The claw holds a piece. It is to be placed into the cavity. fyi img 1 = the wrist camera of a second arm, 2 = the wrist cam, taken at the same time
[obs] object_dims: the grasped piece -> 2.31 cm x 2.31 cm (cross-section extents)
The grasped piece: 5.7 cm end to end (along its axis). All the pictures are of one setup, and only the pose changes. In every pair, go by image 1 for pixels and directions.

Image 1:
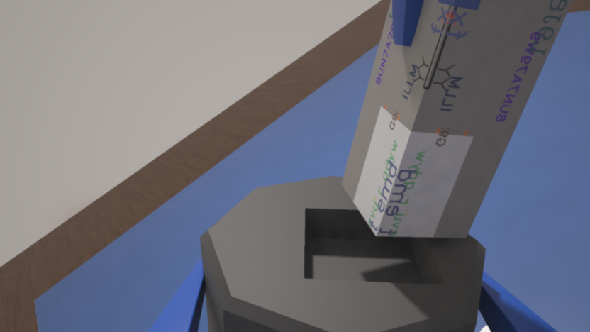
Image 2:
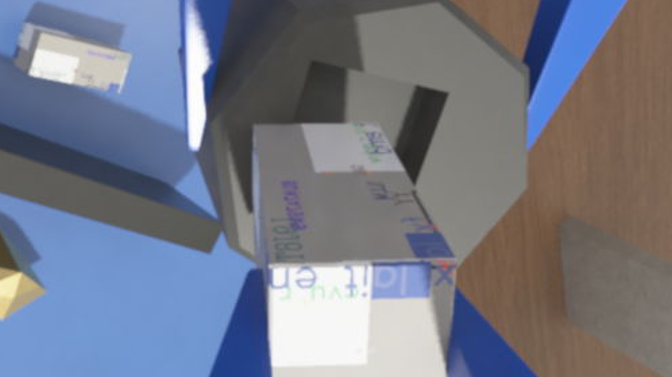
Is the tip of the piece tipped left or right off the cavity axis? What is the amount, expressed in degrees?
left, 9°
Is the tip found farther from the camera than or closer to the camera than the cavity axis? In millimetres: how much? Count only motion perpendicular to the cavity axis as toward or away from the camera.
farther, 9 mm
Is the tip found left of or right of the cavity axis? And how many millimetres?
right, 7 mm
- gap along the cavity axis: 5 mm

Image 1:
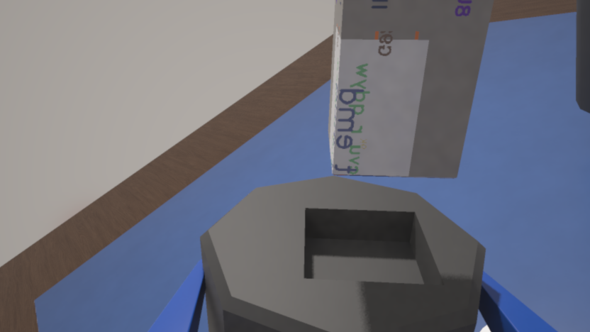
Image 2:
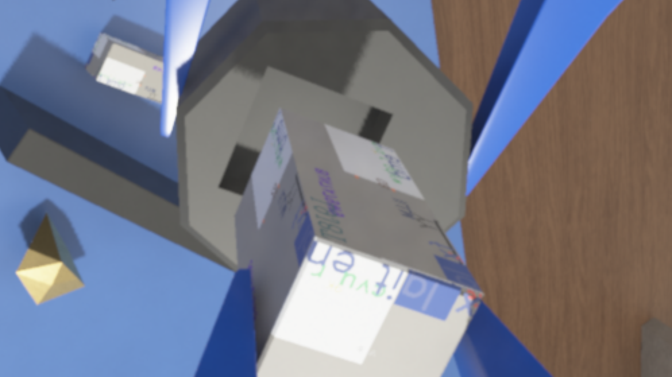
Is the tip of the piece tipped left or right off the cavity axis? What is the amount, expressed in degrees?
0°
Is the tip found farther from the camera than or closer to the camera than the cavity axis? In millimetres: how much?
closer, 1 mm
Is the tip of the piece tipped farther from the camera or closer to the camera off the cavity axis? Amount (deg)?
0°
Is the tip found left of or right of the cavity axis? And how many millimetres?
right, 2 mm
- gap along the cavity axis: 24 mm

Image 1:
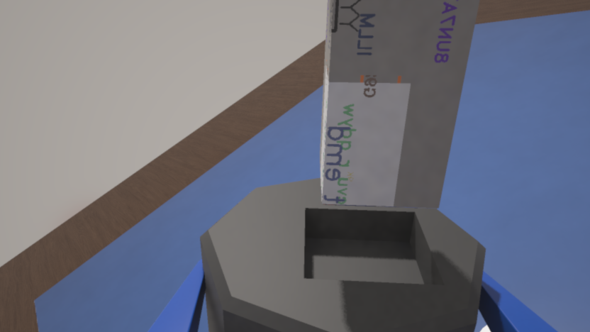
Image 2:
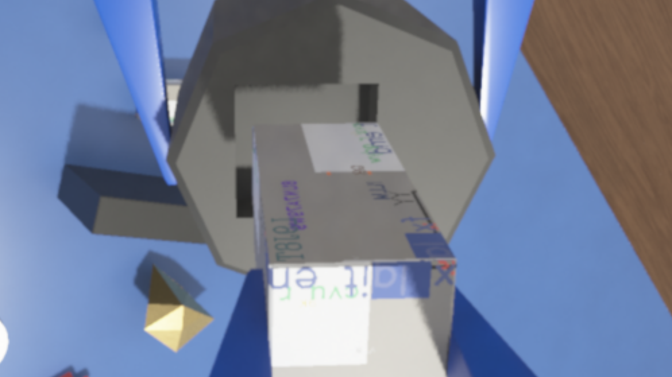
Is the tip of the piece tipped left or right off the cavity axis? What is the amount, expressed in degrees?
0°
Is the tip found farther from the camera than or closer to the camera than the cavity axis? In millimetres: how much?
0 mm
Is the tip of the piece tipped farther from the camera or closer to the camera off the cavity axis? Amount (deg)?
0°
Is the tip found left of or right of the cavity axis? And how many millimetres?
0 mm
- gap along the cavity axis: 16 mm

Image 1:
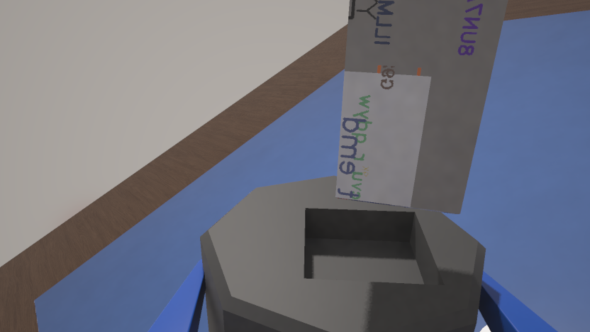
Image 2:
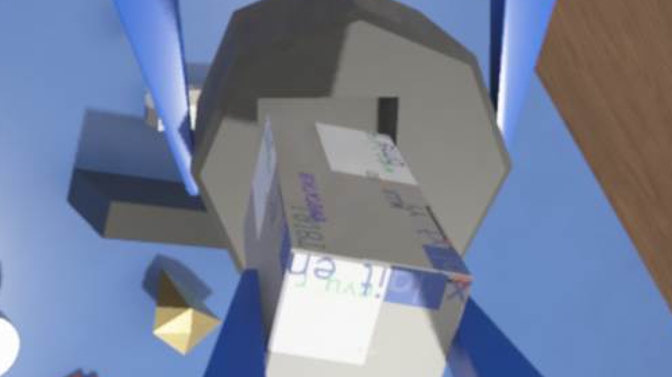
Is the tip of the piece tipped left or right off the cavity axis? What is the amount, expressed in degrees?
0°
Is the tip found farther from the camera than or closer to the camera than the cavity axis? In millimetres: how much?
closer, 3 mm
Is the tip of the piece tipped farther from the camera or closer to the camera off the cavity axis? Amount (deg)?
0°
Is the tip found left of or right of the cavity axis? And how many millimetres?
right, 5 mm
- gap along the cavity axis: 19 mm
